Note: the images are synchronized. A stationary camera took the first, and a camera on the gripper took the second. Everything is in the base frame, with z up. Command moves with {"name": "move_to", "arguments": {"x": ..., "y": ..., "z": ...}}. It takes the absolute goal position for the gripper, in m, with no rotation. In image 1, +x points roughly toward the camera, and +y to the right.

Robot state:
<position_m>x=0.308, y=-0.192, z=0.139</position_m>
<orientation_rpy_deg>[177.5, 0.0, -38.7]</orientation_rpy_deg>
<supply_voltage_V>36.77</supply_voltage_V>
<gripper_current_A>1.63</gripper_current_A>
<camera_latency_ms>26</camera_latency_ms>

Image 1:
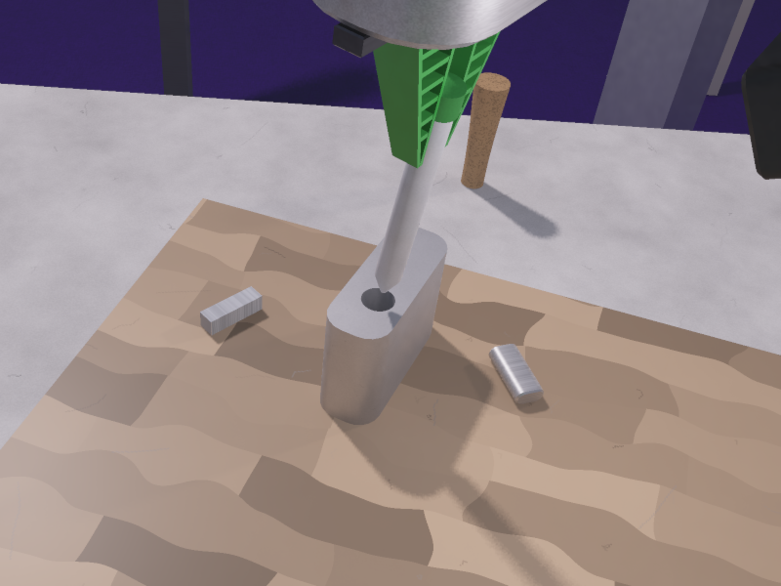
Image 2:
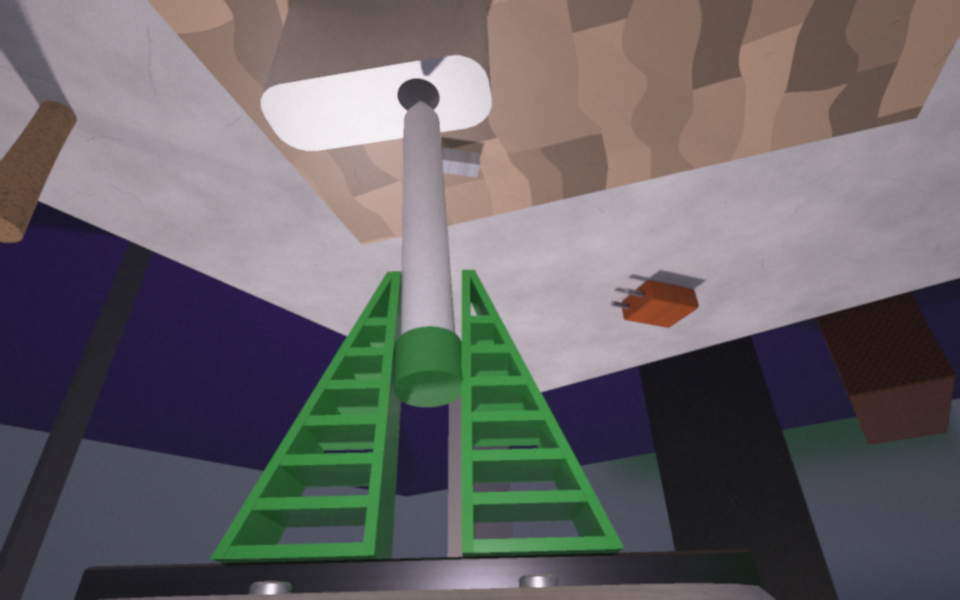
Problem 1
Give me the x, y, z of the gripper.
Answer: x=0.308, y=-0.192, z=0.139
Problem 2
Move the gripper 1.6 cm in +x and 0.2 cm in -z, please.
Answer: {"name": "move_to", "arguments": {"x": 0.324, "y": -0.192, "z": 0.137}}
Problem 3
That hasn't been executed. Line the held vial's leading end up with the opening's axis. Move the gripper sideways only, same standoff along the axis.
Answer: {"name": "move_to", "arguments": {"x": 0.305, "y": -0.193, "z": 0.139}}
